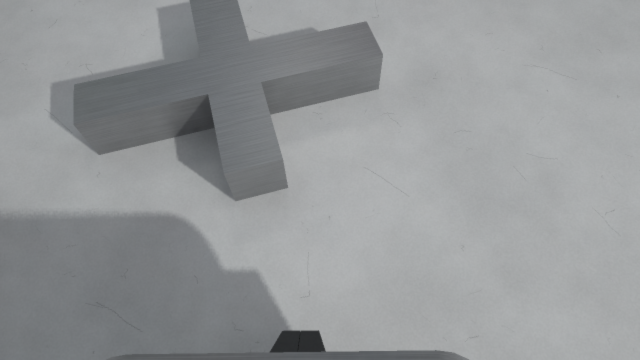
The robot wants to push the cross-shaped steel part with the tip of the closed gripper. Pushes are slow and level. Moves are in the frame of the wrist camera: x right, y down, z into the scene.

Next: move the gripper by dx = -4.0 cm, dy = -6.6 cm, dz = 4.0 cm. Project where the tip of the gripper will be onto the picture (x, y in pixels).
(208, 143)

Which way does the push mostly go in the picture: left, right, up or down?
up

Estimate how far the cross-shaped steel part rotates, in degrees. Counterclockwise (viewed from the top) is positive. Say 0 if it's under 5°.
-11
